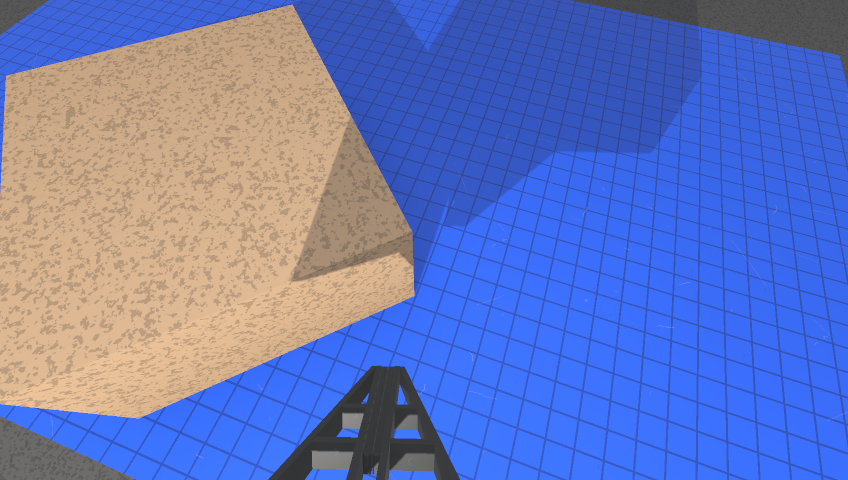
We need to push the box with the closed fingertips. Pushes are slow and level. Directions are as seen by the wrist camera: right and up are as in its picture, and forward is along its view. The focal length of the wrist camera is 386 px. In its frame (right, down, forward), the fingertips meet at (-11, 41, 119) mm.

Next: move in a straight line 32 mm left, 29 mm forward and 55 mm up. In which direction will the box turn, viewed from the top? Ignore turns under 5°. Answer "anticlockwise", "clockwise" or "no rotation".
anticlockwise

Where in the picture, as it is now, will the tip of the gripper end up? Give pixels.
(310, 205)

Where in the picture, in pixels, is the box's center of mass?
(222, 192)

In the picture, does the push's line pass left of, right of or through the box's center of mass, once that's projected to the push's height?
Right of it
